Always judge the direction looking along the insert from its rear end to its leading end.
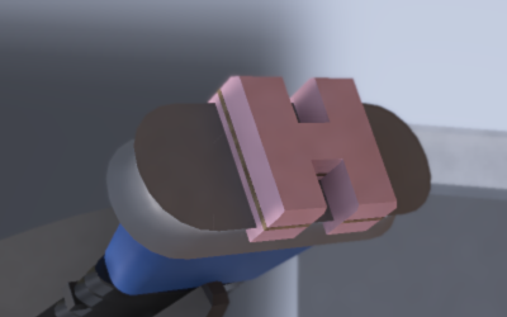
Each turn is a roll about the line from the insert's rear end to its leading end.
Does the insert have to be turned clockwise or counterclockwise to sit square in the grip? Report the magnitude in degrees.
Clockwise, 11°
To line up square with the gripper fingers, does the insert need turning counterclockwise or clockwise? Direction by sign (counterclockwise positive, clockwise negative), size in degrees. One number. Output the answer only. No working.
-11
